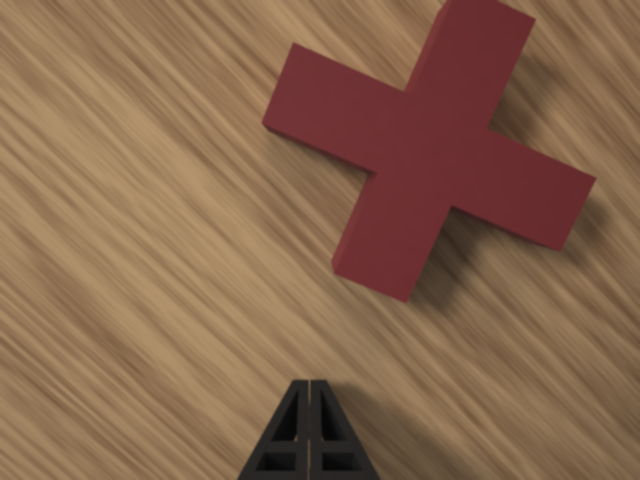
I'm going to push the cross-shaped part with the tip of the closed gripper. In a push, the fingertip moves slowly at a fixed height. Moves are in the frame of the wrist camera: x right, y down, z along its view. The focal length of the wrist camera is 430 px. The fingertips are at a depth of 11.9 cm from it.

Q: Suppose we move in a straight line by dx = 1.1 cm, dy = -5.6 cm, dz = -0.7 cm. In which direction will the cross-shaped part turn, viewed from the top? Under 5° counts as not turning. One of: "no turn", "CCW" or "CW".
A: CW

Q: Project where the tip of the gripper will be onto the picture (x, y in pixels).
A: [351, 194]

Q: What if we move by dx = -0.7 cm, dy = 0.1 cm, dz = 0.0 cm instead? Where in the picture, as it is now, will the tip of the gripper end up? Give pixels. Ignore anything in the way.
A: [284, 405]
